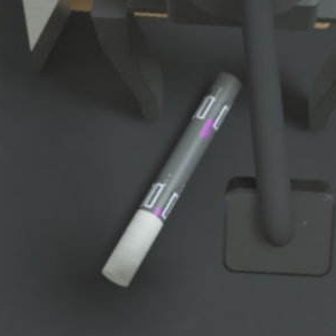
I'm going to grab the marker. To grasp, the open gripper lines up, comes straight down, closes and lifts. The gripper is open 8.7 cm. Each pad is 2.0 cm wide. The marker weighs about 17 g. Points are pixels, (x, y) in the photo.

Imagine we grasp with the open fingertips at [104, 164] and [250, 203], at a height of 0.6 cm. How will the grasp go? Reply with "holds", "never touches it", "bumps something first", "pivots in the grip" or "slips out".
holds
